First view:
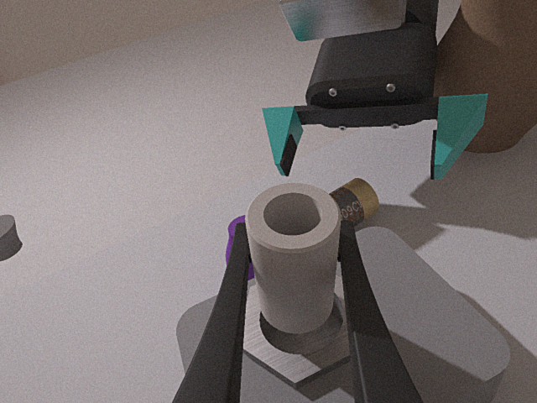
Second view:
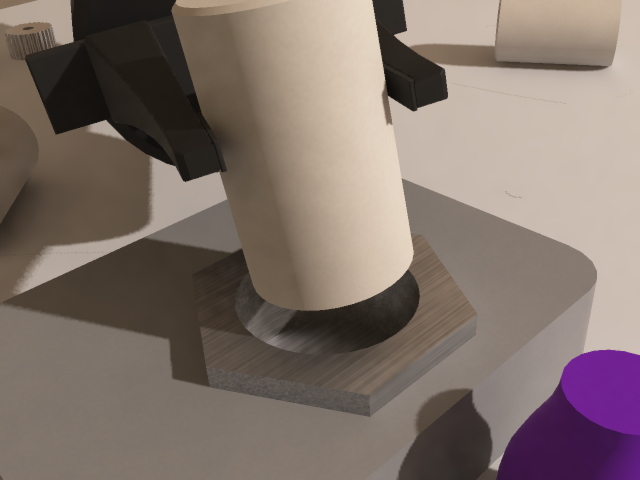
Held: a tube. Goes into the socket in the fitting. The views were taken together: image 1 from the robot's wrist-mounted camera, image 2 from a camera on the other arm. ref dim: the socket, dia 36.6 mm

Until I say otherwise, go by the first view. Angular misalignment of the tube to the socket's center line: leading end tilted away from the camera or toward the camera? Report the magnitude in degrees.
Away, 6.7°

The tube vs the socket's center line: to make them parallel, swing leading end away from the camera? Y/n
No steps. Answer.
No

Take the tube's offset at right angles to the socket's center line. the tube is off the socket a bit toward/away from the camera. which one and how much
away, 2 mm

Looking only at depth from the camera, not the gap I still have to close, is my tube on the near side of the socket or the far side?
It's on the far side.

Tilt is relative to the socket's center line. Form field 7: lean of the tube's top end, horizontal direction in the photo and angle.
Right, 6.3°

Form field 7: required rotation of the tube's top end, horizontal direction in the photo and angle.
Left, 6.3°
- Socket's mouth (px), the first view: (300, 314)
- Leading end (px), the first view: (296, 298)
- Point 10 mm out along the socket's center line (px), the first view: (297, 300)
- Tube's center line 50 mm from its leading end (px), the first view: (292, 217)
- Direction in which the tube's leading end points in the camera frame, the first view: [0.07, 0.71, 0.70]
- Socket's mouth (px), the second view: (326, 293)
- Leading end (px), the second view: (331, 261)
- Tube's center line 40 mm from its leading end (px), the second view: (284, 56)
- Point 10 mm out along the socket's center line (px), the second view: (324, 250)
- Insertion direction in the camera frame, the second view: [0.05, 0.85, 0.53]
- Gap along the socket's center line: 9 mm
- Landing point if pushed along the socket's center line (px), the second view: (333, 297)
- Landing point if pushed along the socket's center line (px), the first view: (299, 310)

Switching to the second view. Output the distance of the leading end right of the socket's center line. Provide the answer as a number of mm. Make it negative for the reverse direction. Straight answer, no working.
1

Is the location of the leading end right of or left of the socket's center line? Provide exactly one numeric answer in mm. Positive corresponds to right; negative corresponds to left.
1

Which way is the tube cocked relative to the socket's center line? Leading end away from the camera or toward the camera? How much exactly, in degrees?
Toward, 2.8°
